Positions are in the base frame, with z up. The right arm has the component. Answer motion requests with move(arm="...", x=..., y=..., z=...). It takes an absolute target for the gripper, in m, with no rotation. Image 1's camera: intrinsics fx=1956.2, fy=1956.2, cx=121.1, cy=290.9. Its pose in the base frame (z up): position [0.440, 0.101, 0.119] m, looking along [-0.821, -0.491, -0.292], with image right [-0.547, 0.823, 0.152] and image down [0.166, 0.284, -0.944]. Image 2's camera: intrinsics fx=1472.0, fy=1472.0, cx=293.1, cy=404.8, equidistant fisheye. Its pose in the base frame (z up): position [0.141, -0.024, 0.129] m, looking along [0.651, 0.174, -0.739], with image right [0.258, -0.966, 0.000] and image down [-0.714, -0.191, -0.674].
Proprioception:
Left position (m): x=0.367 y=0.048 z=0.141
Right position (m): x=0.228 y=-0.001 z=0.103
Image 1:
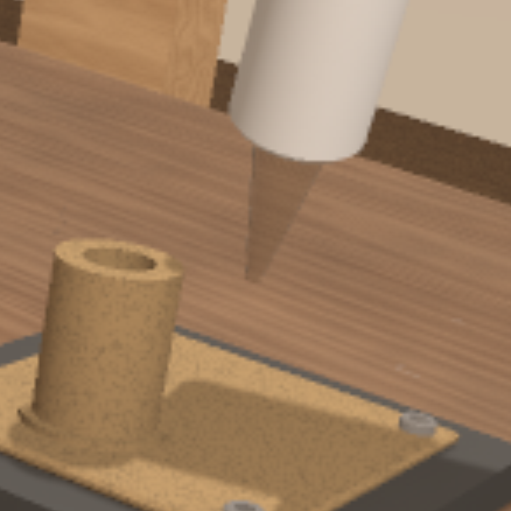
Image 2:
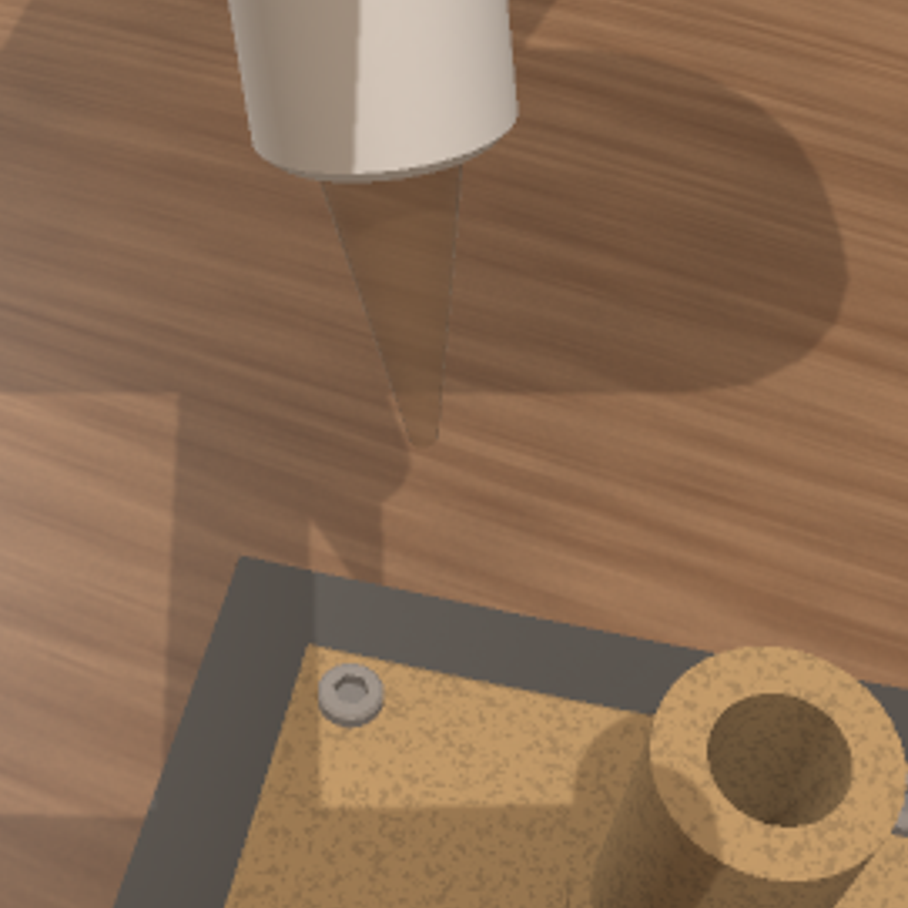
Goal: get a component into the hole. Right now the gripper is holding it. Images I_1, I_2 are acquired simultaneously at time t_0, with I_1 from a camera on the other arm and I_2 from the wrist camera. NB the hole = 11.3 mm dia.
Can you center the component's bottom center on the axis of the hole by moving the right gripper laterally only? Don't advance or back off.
move(arm="right", x=0.212, y=-0.032, z=0.103)
